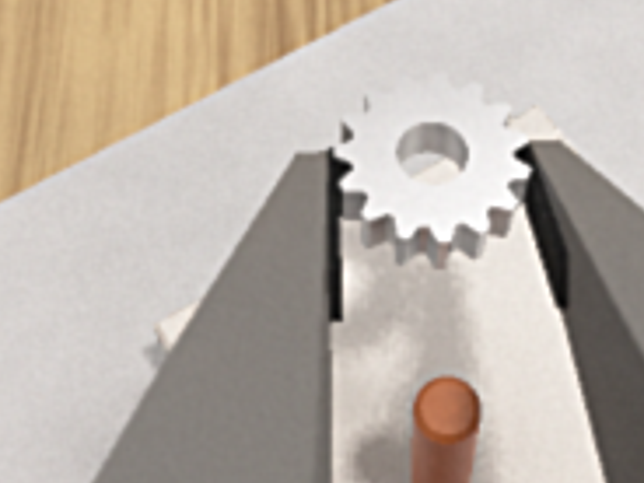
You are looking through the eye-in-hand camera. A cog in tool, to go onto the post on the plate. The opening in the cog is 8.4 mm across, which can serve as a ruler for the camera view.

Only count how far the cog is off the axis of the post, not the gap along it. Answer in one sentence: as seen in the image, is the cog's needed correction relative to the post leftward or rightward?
Its needed correction is rightward.
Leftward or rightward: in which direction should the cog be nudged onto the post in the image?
Rightward
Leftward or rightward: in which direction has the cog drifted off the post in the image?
Leftward
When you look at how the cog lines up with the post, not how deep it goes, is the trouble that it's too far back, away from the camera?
Yes
